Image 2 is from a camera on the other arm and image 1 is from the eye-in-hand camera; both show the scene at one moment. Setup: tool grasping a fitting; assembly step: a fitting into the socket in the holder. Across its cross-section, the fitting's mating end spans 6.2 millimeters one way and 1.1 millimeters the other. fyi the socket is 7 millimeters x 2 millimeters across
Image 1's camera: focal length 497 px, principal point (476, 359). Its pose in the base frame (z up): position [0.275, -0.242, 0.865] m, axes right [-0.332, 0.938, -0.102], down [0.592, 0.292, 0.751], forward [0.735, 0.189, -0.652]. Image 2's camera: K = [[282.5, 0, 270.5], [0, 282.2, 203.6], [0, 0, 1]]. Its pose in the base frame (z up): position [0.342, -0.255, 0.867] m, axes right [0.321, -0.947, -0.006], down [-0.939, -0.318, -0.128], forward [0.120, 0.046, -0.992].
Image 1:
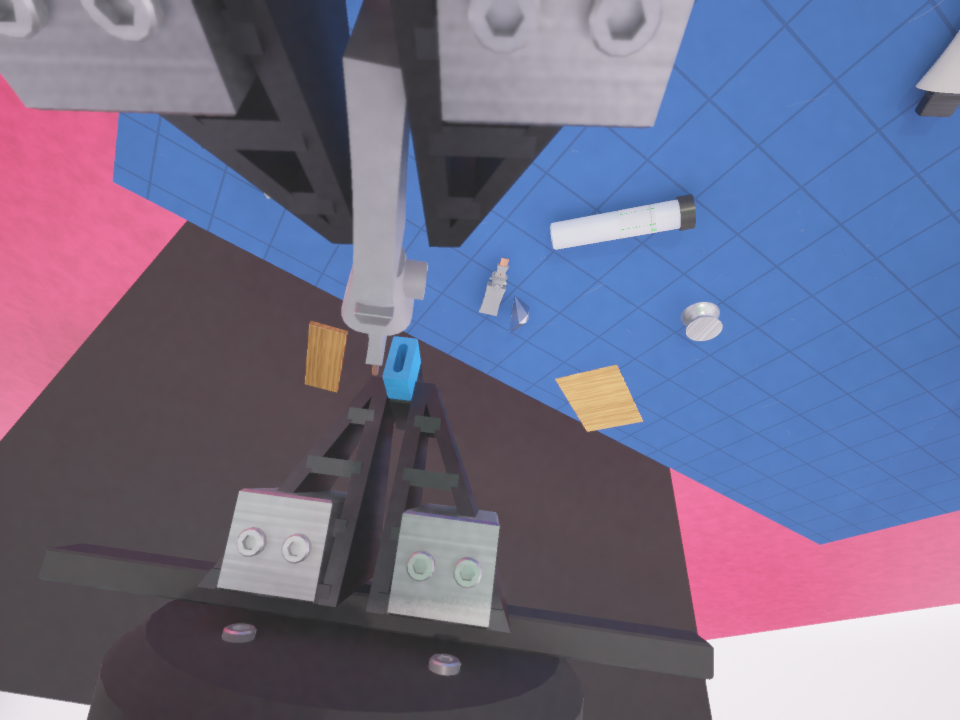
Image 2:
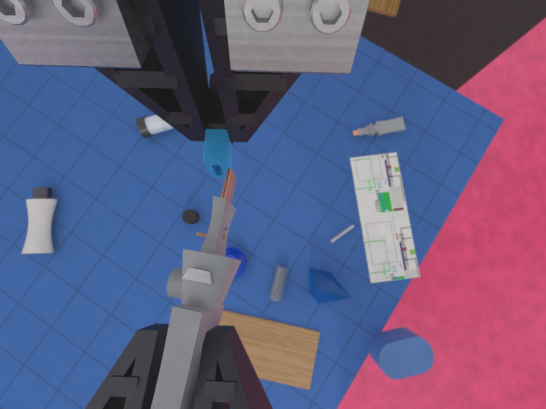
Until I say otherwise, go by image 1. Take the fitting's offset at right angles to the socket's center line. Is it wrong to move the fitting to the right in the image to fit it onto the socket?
No

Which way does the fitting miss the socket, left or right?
left

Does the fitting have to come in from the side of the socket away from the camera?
No

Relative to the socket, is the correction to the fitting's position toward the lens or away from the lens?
Away from the lens

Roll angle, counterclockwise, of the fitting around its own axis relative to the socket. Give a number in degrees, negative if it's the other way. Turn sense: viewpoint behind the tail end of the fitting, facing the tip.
5.8

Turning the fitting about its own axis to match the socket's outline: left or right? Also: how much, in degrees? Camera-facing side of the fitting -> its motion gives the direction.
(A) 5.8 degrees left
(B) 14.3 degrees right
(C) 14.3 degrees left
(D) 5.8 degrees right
A

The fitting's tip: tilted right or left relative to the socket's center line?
Left

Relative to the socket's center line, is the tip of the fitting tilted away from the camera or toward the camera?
Away

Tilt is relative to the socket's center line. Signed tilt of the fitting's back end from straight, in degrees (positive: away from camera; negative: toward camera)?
-3.5°
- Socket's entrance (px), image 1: (400, 357)
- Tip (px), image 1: (376, 362)
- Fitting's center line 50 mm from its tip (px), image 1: (384, 127)
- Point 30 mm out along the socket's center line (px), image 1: (378, 246)
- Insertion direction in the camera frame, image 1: [-0.02, 0.56, 0.83]
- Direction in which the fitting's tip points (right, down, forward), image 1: [-0.18, 0.54, 0.82]
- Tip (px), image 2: (232, 173)
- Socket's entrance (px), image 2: (218, 170)
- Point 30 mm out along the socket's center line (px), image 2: (209, 302)
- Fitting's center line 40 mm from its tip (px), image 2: (187, 365)
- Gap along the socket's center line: 2 mm
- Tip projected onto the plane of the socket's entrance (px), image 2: (232, 166)
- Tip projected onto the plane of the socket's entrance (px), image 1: (378, 368)
